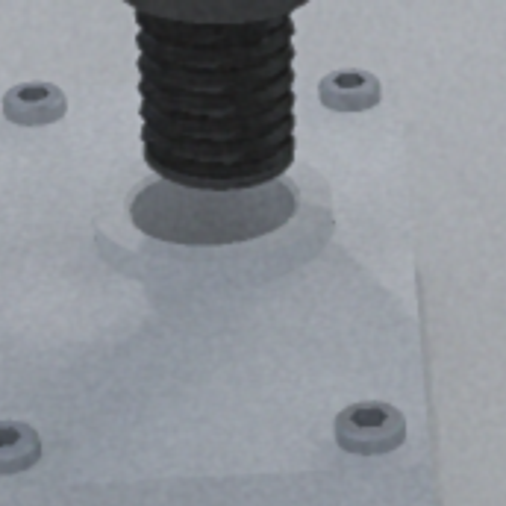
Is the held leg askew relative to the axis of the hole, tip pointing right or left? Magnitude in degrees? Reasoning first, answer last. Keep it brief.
Tip at (219, 157)
10 mm back along its center line: (216, 66)
If it were straight, that would be at (209, 67)
The difference has a component of 6.6 px right
At about 10.08 px/mm, that's 6.6 / 10.08 = 0.7 mm
Its top leans asin(0.7 / 10) = 4° that way, so its tip points left
Final answer: Left, 4 deg
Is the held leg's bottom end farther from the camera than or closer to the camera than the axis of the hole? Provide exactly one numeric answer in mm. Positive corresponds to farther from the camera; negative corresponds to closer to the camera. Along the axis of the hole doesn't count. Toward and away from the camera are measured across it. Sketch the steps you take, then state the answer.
Tip at (219, 157), hole at (212, 201)
Gap along the axis ≈ 6.8 mm
Pushed straight in, it lands at (225, 216)
Its miss has a component of 16.1 px closer to the camera
Scale that way ≈ 4.74 px/mm
Offset = 16.1 / 4.74 = 3.4 mm
Final answer: -3.4
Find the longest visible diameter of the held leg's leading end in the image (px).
143 px
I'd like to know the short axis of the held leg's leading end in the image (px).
65 px
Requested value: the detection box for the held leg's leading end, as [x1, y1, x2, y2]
[147, 125, 290, 190]
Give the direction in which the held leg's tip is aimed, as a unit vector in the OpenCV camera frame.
[-0.08, 0.78, 0.62]
